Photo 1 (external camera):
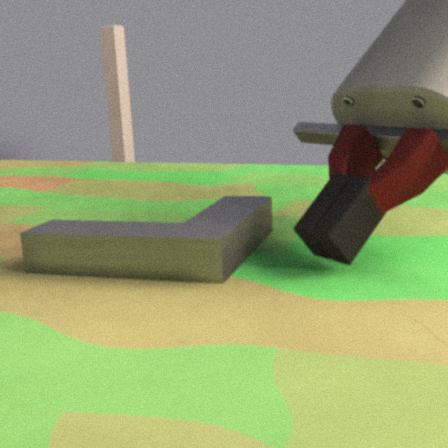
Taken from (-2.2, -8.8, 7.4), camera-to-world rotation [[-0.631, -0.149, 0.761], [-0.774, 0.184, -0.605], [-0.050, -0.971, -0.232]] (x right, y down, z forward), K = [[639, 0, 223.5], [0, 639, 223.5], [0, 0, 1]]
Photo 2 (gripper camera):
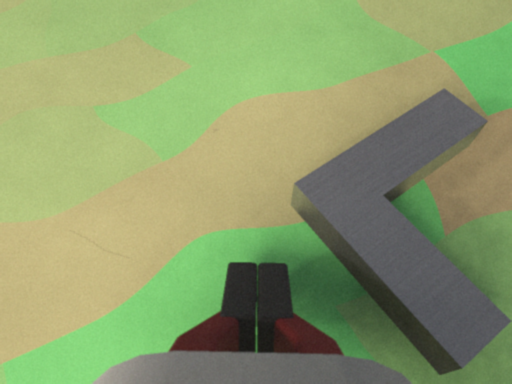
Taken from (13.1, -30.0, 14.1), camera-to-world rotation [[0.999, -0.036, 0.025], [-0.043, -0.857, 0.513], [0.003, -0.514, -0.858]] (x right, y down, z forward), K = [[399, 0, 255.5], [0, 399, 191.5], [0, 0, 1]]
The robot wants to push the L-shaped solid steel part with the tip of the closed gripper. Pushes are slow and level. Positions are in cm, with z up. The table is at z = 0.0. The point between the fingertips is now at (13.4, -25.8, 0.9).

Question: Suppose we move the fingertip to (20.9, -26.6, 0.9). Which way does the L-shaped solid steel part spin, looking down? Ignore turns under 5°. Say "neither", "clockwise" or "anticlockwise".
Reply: anticlockwise
